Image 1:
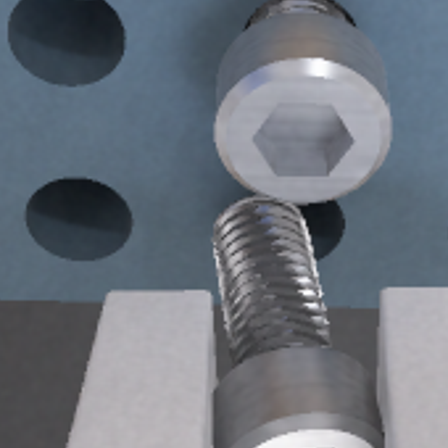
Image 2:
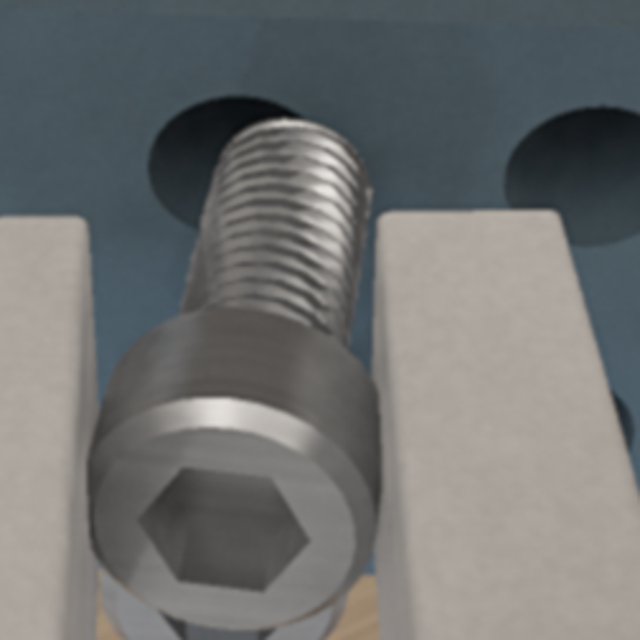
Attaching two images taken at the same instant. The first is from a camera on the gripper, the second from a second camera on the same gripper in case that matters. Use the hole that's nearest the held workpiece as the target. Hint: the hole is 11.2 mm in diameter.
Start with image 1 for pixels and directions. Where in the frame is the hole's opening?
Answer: (291, 225)

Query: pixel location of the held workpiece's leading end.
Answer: (258, 227)

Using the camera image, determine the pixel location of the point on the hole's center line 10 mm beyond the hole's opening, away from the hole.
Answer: (292, 288)

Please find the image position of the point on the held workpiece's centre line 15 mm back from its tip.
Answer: (278, 332)

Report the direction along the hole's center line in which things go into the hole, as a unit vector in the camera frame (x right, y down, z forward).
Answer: [-0.01, -0.63, 0.78]

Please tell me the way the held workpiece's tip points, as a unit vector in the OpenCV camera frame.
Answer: [-0.14, -0.68, 0.71]

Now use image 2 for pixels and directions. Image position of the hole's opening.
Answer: (237, 167)

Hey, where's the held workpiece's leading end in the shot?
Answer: (293, 182)

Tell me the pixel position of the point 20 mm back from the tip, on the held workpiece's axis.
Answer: (253, 379)

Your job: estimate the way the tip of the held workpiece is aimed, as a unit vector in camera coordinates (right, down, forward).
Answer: [0.13, -0.53, 0.84]

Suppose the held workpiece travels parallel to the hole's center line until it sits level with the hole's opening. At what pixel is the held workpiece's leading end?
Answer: (293, 173)

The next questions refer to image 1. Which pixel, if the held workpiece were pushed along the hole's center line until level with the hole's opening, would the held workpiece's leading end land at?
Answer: (258, 222)

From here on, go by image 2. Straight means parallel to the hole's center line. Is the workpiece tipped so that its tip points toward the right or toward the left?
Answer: Its tip points toward the right.

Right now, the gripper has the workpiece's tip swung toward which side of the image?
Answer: Right

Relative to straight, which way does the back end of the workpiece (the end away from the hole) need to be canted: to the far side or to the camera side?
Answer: Far side

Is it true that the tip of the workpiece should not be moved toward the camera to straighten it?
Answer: No

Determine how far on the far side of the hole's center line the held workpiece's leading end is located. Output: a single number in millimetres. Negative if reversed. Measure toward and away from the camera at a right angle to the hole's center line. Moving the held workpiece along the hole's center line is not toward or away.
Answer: 0.6

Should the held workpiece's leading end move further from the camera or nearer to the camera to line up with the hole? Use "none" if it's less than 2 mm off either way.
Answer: none

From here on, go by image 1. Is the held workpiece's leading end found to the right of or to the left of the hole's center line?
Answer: left

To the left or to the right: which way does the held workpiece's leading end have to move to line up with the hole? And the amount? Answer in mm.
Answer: right, 3.5 mm
